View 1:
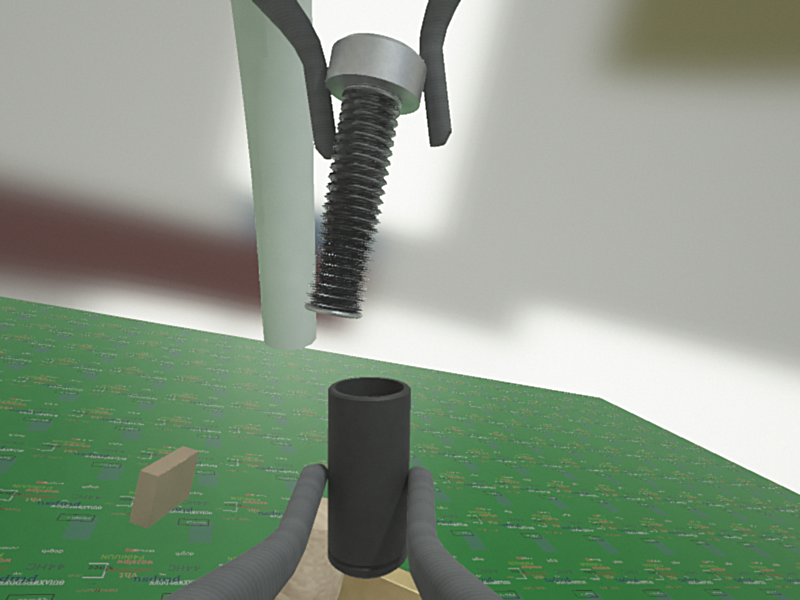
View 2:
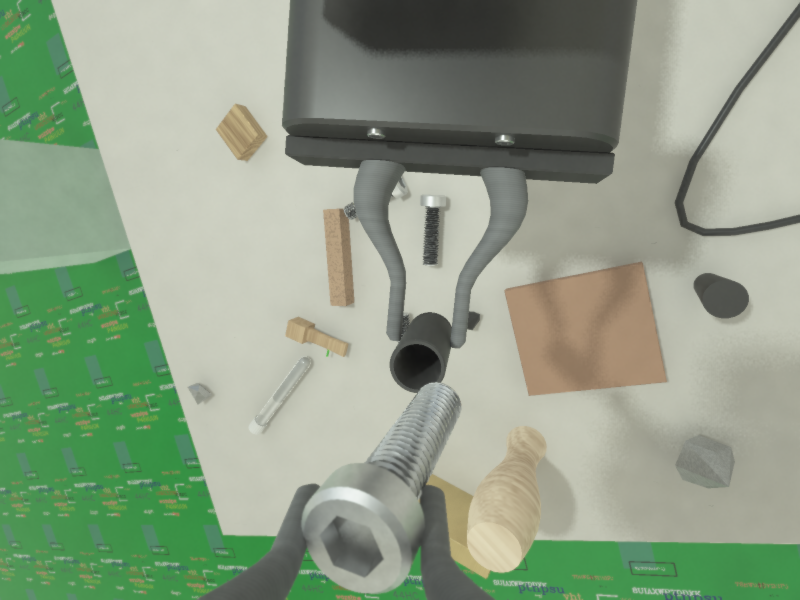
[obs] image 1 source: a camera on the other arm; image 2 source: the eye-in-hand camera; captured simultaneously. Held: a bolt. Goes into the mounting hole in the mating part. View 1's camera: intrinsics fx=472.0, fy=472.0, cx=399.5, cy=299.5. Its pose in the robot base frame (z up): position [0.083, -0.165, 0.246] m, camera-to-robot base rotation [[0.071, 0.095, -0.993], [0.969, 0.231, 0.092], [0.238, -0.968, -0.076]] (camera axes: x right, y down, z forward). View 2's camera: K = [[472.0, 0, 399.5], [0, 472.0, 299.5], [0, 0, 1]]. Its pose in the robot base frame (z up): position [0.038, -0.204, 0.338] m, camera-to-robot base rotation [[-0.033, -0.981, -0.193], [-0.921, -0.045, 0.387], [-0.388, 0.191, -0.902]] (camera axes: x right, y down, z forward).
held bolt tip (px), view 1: (333, 313)
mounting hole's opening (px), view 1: (369, 386)
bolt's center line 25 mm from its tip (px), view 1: (356, 187)
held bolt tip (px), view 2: (439, 403)
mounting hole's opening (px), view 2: (417, 367)
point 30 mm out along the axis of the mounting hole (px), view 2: (398, 414)
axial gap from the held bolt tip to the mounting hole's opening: 14 mm
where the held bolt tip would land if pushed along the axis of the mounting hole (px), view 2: (443, 382)
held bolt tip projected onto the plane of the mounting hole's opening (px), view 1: (333, 380)

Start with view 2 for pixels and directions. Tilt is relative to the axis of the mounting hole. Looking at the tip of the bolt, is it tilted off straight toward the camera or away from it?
Toward

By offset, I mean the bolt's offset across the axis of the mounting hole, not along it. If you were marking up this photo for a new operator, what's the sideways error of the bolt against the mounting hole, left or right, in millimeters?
Right, 8 mm

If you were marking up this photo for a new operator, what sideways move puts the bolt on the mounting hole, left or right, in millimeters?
Left, 8 mm

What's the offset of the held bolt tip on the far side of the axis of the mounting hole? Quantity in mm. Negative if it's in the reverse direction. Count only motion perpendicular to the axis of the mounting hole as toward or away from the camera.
2

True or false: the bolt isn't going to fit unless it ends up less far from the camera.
True

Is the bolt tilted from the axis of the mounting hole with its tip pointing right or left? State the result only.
right

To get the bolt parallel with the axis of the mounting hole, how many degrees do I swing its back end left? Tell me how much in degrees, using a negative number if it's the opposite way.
-9

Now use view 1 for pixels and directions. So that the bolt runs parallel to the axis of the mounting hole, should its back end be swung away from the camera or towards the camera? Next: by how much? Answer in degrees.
1° towards
